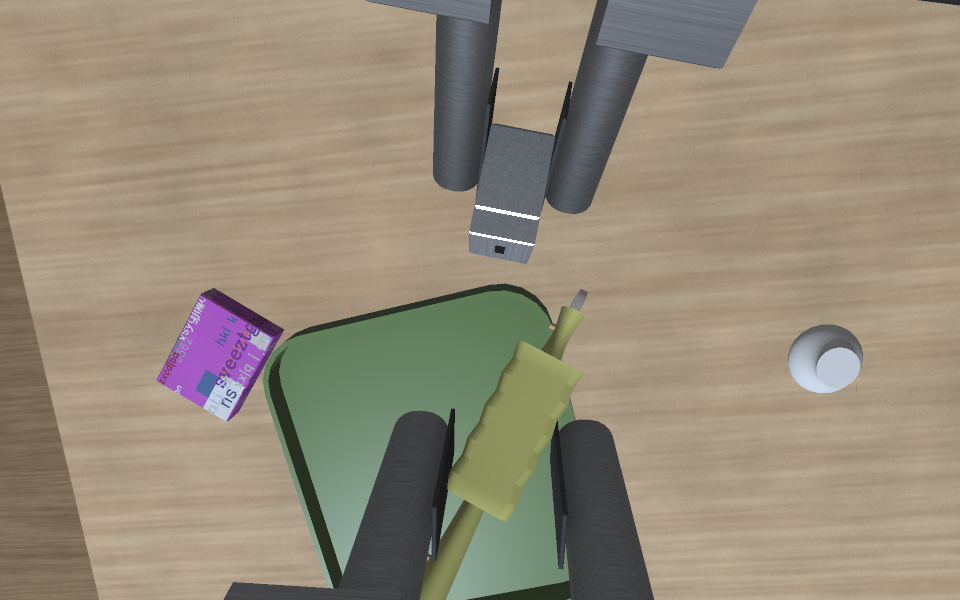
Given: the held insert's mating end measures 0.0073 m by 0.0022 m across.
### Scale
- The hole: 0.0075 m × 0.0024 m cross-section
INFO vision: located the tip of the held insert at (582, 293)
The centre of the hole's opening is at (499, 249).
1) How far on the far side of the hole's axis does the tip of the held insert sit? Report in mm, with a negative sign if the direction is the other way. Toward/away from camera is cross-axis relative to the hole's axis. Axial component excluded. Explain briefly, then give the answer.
Leading end at (582, 293), hole at (499, 249)
Gap along the axis ≈ 9.3 mm
Pushed straight in, it lands at (590, 251)
Its miss has a component of 13.9 px nearer to the camera
Scale that way ≈ 1.06 px/mm
Offset = 13.9 / 1.06 = 13.1 mm
=> -13.1

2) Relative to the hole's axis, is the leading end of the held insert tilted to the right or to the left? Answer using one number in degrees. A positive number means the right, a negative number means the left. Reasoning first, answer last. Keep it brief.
Leading end at (582, 293)
50 mm back along its center line: (474, 504)
If it were straight, that would be at (541, 529)
The difference has a component of 70.7 px to the left
At about 4.91 px/mm, that's 70.7 / 4.91 = 14.4 mm
Its rear end leans asin(14.4 / 50) = 17° that way, so its leading end points to the right
=> 17

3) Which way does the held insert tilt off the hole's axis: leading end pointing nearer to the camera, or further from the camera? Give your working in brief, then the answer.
If it were straight, the held insert would be seen about 79° from end-on
It's seen about 76° from end-on
Its rear end leans 79 - 76 = 3° nearer to the camera, so its leading end points further from the camera
=> Further

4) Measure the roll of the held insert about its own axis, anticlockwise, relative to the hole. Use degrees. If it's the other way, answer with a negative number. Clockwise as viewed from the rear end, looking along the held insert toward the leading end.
3

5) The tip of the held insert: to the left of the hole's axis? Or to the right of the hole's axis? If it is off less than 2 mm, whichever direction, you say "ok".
Right

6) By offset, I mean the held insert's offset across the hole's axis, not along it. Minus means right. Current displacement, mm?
-20.4 mm

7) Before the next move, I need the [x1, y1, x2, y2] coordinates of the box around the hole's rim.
[494, 245, 505, 254]

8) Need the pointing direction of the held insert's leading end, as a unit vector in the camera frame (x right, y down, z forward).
[0.47, -0.87, 0.16]

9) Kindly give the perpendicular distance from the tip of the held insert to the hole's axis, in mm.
24.2 mm
